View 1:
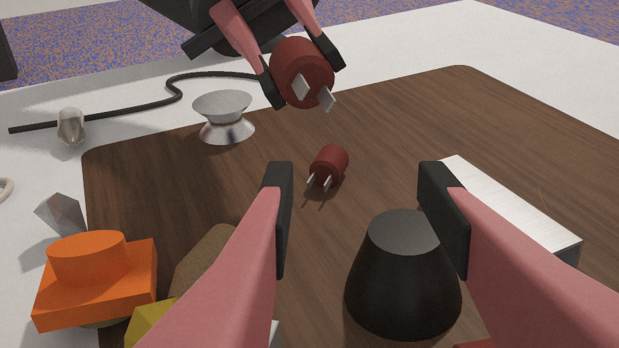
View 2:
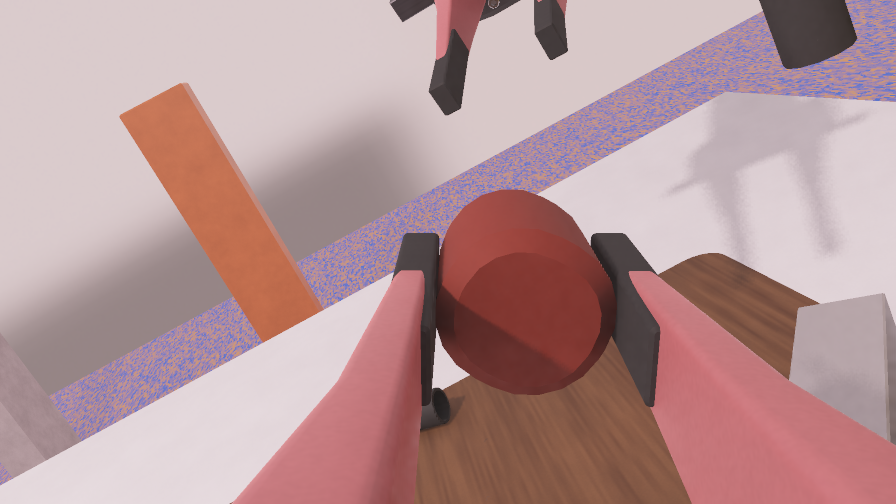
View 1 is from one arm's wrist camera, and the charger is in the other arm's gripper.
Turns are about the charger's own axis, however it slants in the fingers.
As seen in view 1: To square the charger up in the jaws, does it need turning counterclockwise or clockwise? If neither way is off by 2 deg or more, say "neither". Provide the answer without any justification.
clockwise
